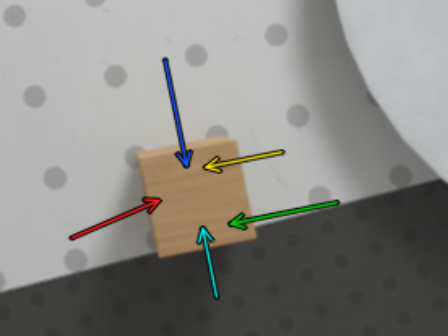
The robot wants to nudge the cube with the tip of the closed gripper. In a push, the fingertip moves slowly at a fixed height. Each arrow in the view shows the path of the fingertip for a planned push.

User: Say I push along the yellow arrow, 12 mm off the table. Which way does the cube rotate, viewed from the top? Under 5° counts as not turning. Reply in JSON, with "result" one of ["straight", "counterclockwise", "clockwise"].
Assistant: {"result": "counterclockwise"}
